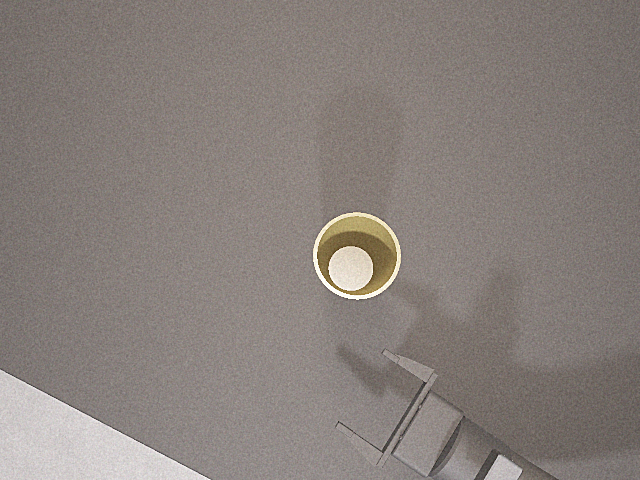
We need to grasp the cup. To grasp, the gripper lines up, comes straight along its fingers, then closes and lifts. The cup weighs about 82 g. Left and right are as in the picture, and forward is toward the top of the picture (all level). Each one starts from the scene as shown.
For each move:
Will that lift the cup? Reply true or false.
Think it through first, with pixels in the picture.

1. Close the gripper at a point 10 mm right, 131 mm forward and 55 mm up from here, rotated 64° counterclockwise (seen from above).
Open fingertips: [352, 211] and [396, 282]
Their height above the table: 118 mm
Way in: clear.
Between the pads: nothing. They close 5 mm to the side of it.
Answer: false

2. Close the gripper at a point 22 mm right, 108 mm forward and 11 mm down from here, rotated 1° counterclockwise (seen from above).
Open fingertips: [360, 310] and [398, 247]
Their height above the table: 52 mm
Way in: clear.
The fingers overlap it by 3 mm from their tips.
They meet a corner or a slope.
That's too steep for friction to hold.
Answer: false
